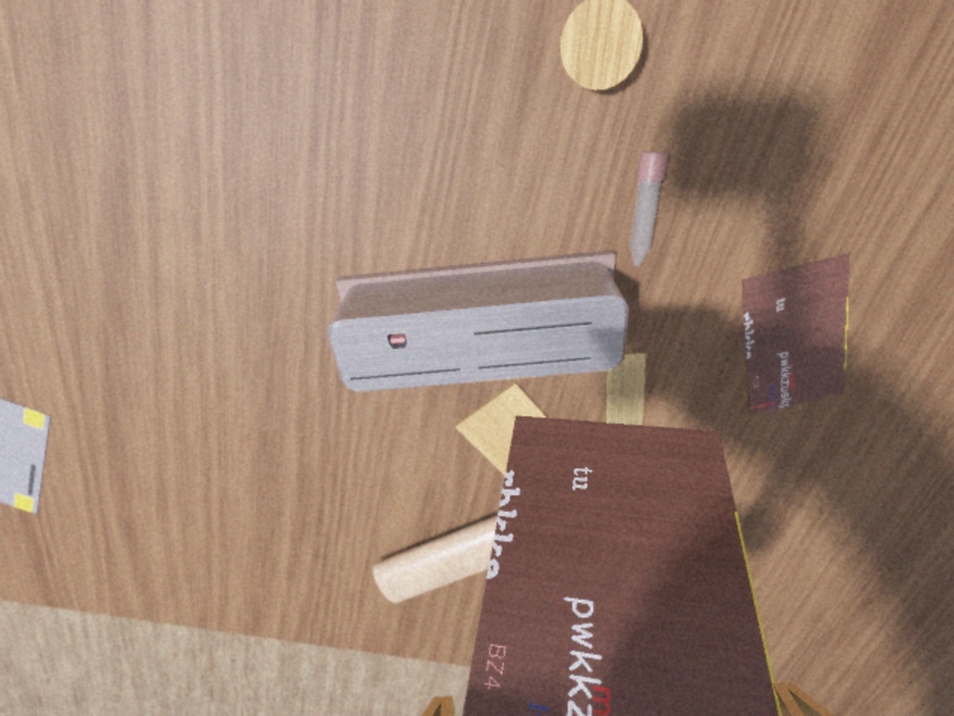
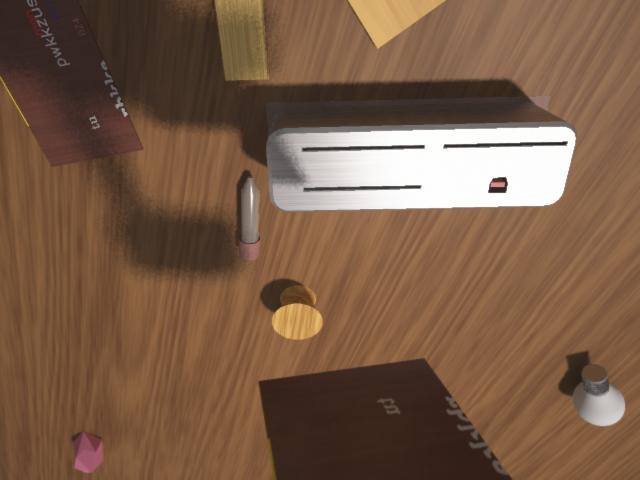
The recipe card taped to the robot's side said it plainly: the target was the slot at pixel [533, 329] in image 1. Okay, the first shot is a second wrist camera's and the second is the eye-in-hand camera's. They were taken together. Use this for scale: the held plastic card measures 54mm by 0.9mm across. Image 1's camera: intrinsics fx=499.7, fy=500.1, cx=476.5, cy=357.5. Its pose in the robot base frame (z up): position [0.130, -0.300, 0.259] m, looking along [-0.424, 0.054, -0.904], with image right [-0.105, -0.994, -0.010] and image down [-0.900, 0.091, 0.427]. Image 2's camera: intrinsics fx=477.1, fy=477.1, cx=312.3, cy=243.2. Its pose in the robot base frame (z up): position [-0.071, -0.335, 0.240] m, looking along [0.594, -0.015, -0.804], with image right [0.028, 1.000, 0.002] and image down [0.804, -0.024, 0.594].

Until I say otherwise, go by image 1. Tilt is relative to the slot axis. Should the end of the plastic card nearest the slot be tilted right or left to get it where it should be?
left

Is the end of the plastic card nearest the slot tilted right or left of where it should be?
right

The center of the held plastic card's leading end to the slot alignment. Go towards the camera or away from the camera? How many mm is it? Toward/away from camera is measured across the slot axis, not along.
away, 19.5 mm

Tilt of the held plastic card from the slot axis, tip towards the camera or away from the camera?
towards
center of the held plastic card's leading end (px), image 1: (613, 423)
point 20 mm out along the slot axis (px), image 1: (537, 352)
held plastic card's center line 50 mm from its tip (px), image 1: (616, 608)
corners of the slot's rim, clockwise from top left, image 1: (476, 332), (590, 322), (590, 325), (476, 335)
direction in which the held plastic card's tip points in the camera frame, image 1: [0.19, -0.65, 0.74]
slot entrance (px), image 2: (362, 188)
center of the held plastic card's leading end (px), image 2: (343, 369)
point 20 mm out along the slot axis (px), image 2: (366, 205)
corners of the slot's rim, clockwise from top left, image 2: (306, 188), (418, 185), (418, 188), (306, 190)
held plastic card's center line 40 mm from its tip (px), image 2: (387, 469)
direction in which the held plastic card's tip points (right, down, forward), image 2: [-0.20, -0.35, 0.91]
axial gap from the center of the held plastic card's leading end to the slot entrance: 94.6 mm
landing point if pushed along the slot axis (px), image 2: (333, 232)
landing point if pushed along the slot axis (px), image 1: (562, 280)
